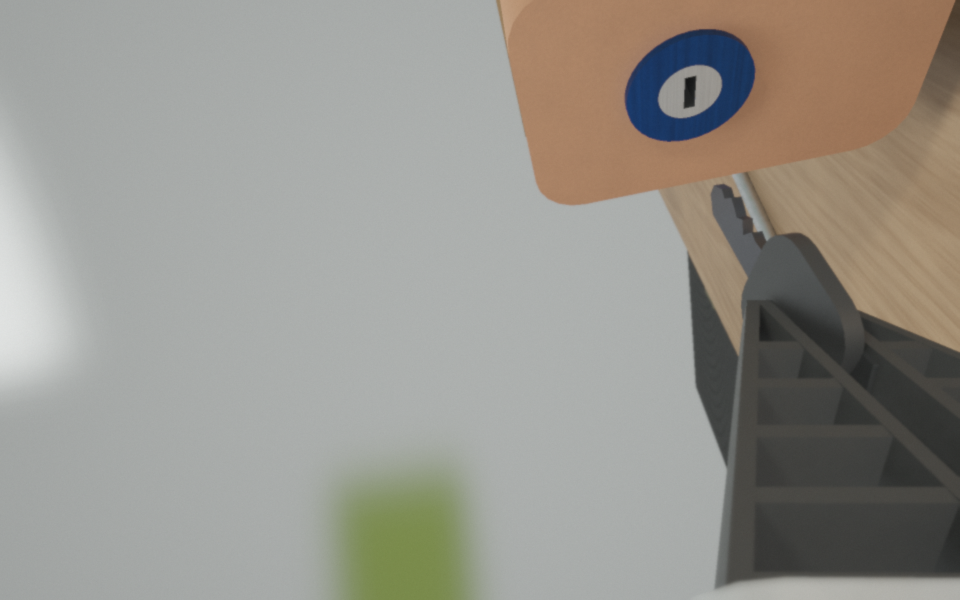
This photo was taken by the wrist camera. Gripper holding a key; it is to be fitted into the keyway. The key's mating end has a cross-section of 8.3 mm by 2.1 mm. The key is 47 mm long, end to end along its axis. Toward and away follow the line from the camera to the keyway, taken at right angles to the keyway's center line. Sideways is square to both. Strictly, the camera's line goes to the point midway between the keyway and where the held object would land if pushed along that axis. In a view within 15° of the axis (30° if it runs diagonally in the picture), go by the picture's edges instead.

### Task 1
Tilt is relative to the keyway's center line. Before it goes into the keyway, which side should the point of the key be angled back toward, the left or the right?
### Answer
It should be angled back toward the right.

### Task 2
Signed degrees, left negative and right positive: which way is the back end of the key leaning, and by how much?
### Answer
+7°

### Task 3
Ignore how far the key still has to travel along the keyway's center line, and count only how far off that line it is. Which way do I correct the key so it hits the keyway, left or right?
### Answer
right

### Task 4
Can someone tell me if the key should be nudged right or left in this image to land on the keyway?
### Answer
It should be nudged right.

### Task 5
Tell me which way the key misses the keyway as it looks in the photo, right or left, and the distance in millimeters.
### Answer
Left, 2.0 millimeters

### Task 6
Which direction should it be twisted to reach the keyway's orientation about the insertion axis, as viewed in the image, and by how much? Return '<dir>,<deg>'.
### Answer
counterclockwise,11

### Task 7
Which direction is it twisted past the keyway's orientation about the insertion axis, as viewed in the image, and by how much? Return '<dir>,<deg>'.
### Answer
clockwise,11

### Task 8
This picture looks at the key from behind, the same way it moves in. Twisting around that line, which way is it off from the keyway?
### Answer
Clockwise.
